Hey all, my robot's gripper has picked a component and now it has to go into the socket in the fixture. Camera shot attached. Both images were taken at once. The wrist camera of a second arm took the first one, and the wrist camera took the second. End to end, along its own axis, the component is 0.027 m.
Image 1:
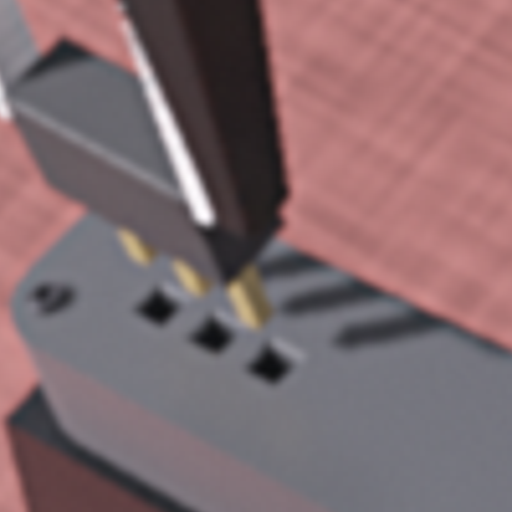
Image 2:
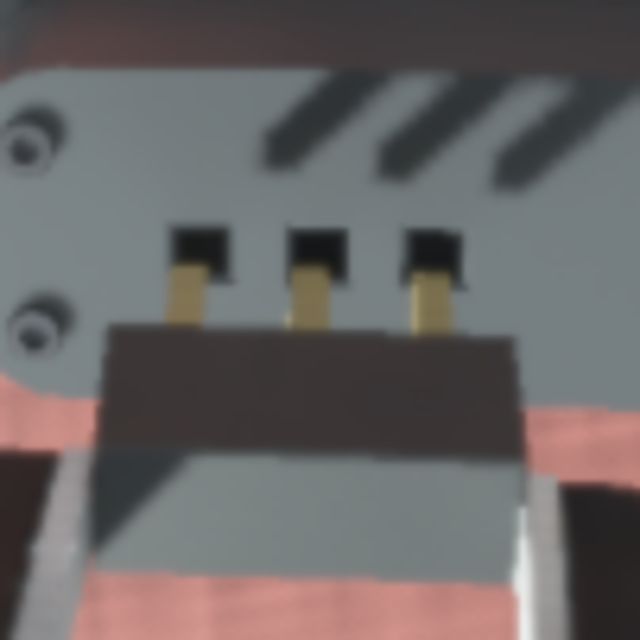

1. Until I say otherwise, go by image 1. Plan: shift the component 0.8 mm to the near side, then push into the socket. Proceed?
Not yet. Swing the component's rear end 3 degrees right and 4 degrees to the far side, pivoting on its leading end. Turn it 2 degrees counterclockwise, as seen from its rear end. Then make that move, and slide it straight in.
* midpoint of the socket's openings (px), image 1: [216, 332]
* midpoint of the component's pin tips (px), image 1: [202, 284]
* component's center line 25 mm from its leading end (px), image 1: [126, 126]
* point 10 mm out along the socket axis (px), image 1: [191, 269]
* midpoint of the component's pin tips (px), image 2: [308, 285]
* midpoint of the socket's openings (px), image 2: [319, 255]
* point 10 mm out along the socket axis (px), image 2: [314, 318]
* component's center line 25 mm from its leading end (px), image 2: [308, 498]
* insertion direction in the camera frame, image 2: [0.01, -0.56, 0.83]
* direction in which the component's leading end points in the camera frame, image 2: [-0.02, -0.62, 0.78]
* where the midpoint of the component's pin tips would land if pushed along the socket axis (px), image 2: [312, 244]
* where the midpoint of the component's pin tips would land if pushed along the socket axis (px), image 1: [217, 326]

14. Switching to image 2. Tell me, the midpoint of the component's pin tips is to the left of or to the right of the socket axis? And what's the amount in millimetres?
left, 0.5 mm

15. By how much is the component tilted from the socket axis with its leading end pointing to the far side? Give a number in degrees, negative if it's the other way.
-5

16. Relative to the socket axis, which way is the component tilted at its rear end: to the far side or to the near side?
far side
